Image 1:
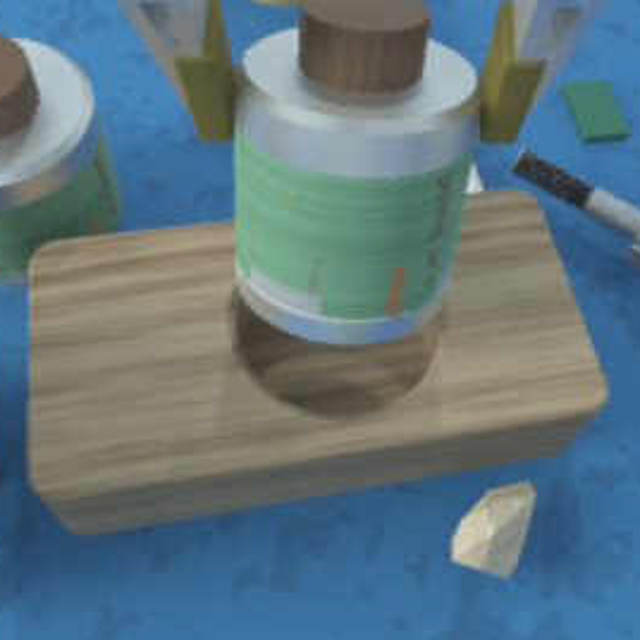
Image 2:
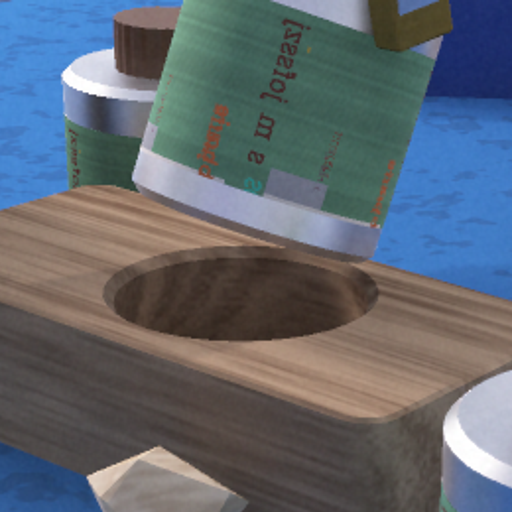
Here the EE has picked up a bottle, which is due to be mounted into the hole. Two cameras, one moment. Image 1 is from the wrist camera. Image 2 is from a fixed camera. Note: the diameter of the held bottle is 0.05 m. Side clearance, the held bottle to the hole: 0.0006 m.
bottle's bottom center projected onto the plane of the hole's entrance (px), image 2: [252, 287]
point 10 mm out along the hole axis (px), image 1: [342, 295]

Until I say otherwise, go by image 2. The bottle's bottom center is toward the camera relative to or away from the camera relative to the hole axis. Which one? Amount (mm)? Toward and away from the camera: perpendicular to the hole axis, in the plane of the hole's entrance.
away, 1.7 mm

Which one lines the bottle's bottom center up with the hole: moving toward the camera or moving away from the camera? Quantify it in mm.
toward, 1.7 mm
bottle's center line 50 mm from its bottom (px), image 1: [359, 81]
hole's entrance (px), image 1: [339, 315]
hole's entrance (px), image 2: [242, 290]
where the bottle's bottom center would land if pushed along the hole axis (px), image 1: [338, 305]

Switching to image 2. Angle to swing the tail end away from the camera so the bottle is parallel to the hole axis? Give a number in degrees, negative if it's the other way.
-13

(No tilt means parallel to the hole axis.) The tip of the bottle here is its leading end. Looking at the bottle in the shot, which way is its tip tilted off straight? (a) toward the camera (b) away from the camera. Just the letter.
a

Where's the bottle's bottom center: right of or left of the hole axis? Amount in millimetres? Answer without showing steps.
right, 2.0 mm

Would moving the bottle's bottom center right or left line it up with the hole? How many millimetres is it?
left, 2.0 mm

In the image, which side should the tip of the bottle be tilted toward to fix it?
Right

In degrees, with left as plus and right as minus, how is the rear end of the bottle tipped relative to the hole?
-18°
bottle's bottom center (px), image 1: [342, 279]
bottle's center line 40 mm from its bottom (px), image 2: [310, 32]
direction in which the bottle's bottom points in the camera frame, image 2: [-0.32, 0.93, 0.16]
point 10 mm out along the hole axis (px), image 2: [241, 243]
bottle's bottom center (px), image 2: [251, 226]
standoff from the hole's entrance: 13.0 mm
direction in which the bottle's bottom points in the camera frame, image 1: [-0.07, 0.80, 0.60]
